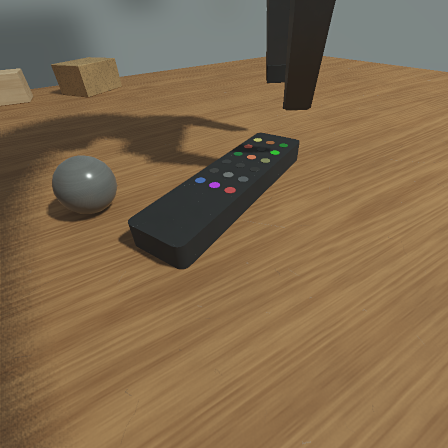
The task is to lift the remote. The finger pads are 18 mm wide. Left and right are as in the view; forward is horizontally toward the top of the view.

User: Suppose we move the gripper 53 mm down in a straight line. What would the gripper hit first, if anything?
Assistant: The remote
